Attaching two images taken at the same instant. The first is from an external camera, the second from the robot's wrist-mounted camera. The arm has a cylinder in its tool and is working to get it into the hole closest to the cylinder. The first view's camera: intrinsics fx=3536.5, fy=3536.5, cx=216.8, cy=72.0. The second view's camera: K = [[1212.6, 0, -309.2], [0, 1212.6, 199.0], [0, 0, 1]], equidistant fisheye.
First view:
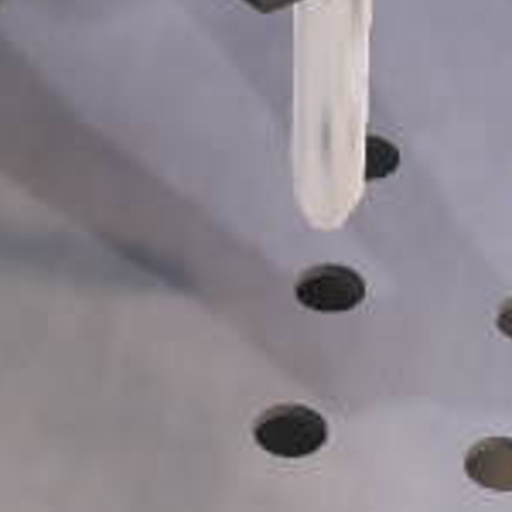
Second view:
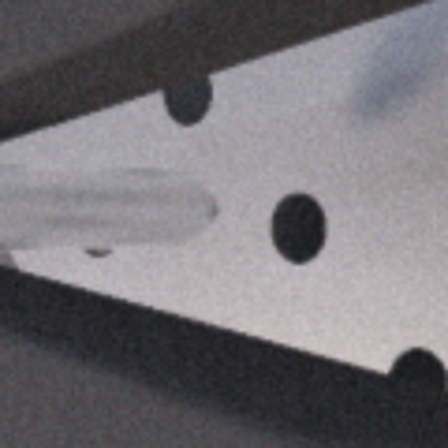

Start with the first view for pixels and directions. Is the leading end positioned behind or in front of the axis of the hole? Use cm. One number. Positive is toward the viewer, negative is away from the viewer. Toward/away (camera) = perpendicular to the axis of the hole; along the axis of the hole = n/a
0.4
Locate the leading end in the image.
(326, 219)
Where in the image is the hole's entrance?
(329, 288)
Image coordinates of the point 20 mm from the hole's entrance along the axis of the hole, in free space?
(334, 166)
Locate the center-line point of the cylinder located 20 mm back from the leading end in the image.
(329, 93)
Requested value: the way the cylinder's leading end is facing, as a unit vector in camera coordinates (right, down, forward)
[0.00, 0.76, 0.65]
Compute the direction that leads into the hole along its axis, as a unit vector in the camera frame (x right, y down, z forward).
[-0.01, 0.77, 0.64]
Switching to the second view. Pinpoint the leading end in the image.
(206, 207)
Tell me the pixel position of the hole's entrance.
(298, 228)
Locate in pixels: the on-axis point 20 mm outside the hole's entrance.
(196, 233)
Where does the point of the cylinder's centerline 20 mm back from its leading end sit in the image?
(84, 207)
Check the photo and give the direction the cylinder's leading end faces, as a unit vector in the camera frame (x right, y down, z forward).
[0.90, 0.00, 0.43]
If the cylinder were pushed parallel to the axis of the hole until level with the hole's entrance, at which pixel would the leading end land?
(280, 205)
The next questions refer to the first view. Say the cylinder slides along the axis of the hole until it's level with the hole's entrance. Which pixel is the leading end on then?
(323, 309)
